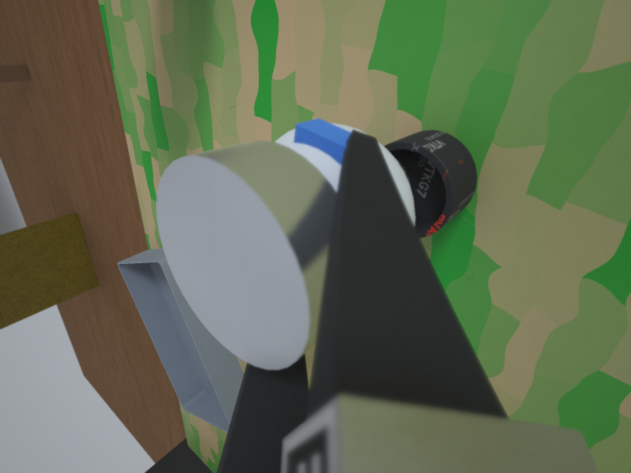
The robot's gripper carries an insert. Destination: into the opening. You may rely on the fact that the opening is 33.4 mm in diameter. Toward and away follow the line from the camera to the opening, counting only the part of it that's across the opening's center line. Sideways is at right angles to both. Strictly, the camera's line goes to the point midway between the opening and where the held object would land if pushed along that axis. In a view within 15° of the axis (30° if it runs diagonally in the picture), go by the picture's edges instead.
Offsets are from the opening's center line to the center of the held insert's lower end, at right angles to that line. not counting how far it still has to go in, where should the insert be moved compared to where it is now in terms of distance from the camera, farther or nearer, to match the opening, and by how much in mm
nearer, 4.5 mm
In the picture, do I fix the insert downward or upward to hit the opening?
Fix it downward in the picture.
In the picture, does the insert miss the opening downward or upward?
It misses upward in the picture.
